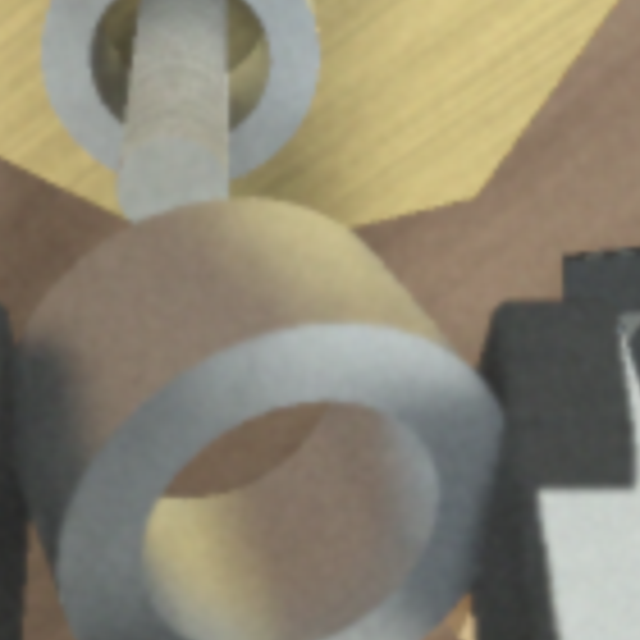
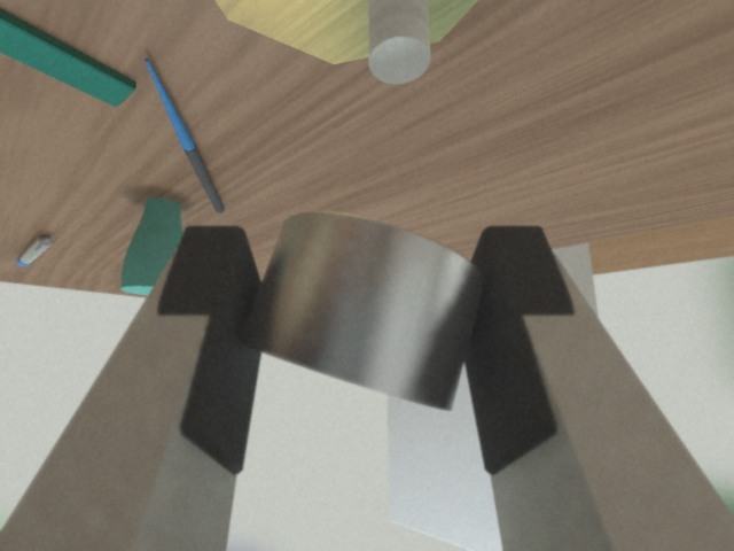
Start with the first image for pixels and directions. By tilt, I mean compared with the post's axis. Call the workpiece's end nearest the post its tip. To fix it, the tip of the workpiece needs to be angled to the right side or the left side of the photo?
It needs to be angled to the right side.

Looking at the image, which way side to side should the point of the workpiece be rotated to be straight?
Right

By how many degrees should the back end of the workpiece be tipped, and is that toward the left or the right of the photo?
17°, toward the left.

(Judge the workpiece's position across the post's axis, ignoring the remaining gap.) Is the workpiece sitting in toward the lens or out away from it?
in

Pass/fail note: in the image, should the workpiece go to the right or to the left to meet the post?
To the left

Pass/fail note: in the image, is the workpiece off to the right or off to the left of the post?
Off to the right

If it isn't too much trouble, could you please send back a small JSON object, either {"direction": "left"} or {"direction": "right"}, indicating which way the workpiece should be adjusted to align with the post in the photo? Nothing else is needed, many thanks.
{"direction": "left"}
